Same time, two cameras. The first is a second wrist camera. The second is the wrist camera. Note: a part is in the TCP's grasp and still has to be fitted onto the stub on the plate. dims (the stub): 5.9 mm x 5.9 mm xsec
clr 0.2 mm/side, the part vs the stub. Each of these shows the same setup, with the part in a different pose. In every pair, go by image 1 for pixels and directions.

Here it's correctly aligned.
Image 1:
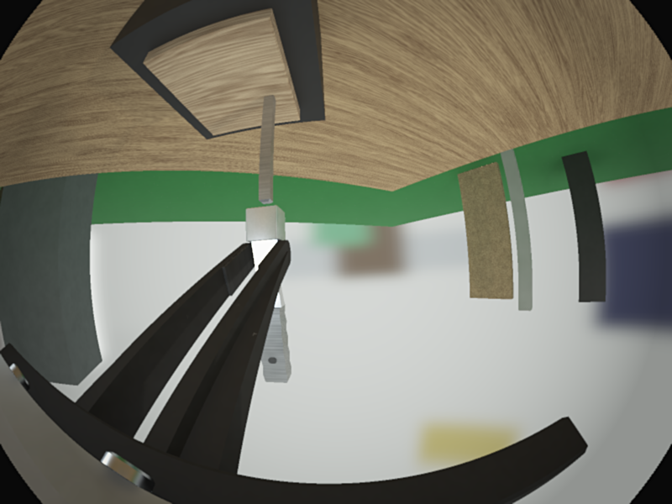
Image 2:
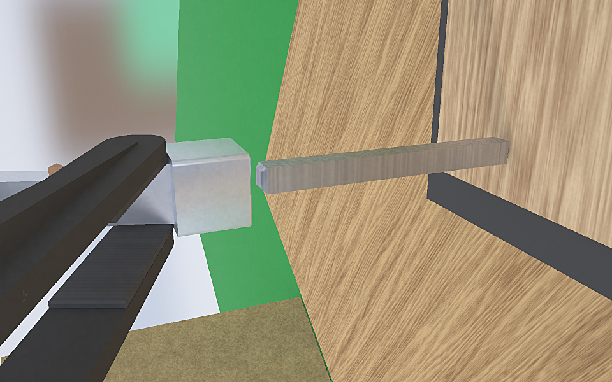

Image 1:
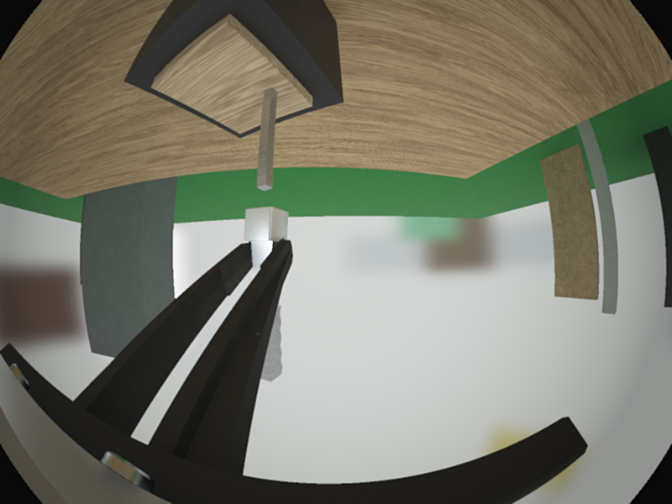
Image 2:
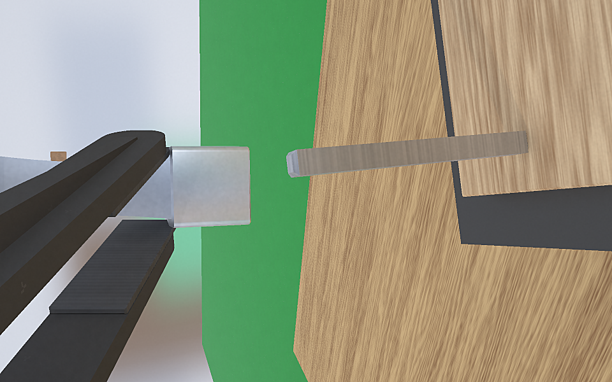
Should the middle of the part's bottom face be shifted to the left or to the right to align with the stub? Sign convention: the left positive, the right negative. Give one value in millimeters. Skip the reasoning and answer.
2
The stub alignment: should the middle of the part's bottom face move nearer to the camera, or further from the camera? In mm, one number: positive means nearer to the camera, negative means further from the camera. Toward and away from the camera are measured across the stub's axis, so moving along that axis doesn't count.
-4
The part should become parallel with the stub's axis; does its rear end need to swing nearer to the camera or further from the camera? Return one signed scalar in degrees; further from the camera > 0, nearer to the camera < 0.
-3
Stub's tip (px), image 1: [264, 189]
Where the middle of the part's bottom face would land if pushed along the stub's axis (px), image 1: [267, 186]
